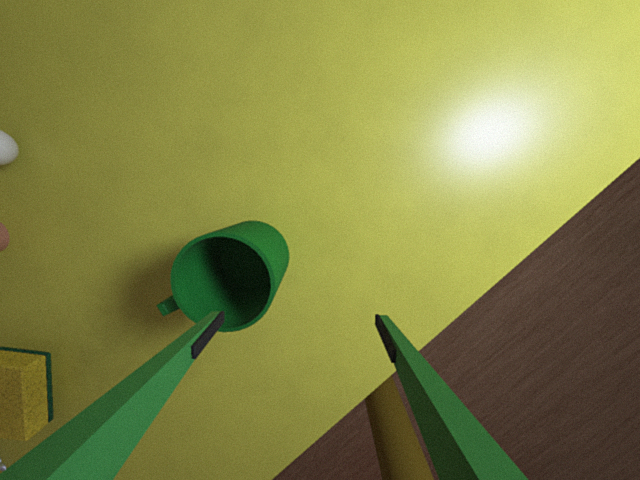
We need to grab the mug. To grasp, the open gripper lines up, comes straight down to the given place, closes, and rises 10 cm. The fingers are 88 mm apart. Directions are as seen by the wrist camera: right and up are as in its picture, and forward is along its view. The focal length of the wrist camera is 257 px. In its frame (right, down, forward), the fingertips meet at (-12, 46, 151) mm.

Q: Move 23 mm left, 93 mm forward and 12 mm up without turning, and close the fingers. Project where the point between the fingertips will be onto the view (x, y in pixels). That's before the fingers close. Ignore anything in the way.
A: (283, 275)

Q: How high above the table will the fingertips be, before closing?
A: 70 mm

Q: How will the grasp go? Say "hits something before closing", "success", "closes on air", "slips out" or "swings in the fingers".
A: success

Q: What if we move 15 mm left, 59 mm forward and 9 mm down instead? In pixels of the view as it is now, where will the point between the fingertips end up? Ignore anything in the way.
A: (287, 306)

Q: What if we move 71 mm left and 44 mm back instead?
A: (120, 349)

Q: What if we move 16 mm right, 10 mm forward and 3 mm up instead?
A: (327, 307)

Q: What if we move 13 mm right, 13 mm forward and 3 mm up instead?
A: (321, 306)
